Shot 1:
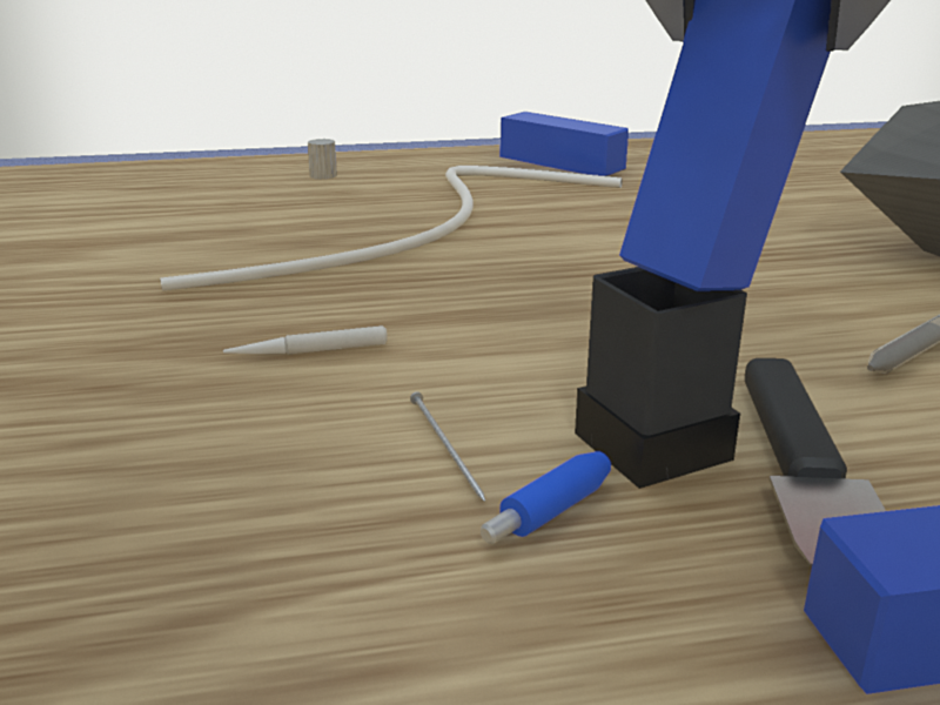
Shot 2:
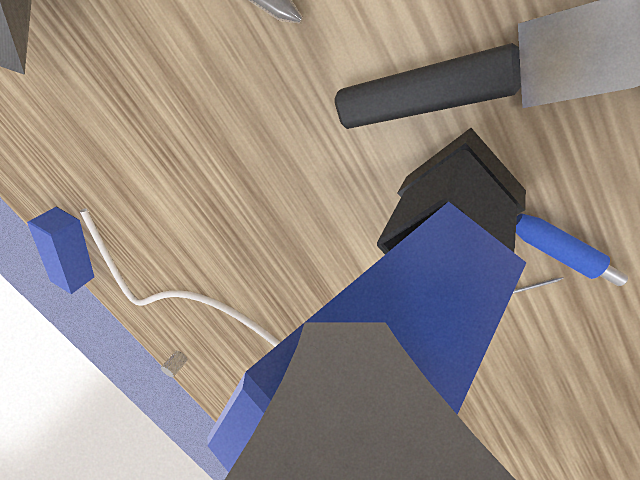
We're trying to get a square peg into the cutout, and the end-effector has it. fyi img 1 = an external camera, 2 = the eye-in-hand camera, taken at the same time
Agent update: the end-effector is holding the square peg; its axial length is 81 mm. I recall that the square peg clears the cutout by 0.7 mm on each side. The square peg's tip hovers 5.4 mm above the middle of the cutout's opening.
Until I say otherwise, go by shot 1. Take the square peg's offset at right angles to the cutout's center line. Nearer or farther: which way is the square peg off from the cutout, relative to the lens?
Nearer
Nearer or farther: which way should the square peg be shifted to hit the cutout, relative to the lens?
Farther
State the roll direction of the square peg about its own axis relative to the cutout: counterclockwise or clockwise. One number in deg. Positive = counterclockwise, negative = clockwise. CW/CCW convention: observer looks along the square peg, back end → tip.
17
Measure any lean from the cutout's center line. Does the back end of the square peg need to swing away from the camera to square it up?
No
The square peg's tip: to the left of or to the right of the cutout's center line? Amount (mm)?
3.7 mm right
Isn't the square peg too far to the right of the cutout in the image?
Yes
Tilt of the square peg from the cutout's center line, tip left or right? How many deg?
12° left
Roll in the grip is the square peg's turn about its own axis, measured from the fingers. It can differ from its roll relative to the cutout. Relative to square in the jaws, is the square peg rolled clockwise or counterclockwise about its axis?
Clockwise
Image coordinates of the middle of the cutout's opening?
(668, 284)
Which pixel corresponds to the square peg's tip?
(683, 275)
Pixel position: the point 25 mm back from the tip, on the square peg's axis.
(712, 185)
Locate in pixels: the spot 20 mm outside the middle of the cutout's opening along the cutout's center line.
(675, 215)
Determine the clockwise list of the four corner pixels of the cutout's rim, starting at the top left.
(600, 276), (677, 262), (739, 293), (658, 310)
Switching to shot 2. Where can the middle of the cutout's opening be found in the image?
(440, 255)
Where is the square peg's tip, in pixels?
(458, 259)
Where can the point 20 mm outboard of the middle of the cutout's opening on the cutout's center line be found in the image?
(427, 297)
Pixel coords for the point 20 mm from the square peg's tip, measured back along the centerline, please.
(434, 289)
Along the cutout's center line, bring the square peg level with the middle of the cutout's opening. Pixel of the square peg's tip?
(461, 248)
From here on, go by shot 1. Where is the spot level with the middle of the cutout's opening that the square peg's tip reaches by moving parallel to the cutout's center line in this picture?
(681, 293)
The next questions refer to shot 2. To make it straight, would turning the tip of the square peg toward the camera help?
Yes
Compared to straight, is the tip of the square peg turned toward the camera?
No
